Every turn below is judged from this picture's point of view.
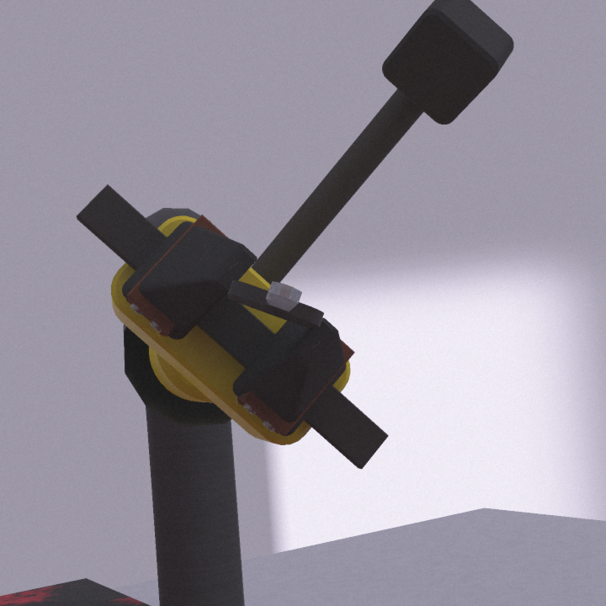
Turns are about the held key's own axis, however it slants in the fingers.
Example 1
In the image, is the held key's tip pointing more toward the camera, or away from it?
toward

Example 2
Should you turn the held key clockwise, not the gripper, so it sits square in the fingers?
yes
